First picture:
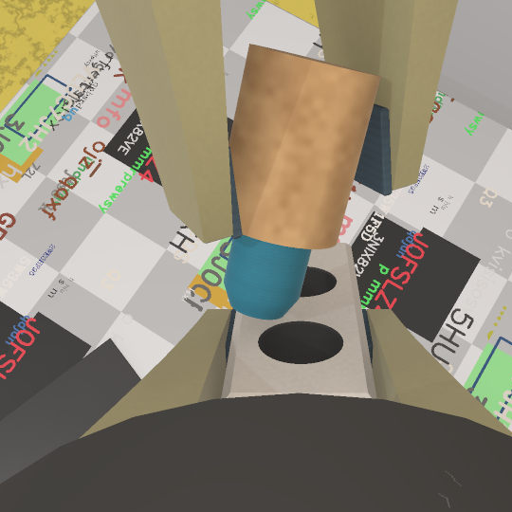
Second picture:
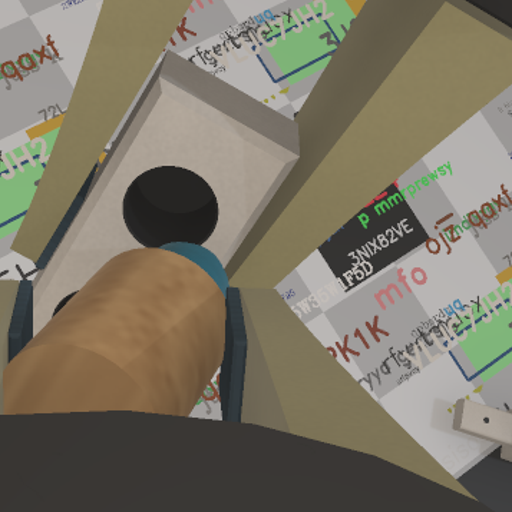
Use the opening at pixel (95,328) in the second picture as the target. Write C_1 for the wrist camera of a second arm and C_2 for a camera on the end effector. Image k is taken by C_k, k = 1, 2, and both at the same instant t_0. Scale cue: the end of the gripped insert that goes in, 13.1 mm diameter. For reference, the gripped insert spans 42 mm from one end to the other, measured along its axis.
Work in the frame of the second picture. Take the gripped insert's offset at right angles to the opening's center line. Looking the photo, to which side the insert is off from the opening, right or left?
Right
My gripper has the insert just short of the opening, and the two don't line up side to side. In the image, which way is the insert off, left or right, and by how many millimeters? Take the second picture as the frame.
Right, 12.5 mm
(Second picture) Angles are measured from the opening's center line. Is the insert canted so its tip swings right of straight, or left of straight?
Right
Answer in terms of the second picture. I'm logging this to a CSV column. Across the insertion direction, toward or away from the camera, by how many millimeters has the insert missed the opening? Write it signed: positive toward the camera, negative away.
14.9
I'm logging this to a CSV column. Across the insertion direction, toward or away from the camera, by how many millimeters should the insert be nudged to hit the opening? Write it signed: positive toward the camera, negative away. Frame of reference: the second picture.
-14.9
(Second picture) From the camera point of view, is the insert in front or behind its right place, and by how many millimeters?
In front, 14.9 mm
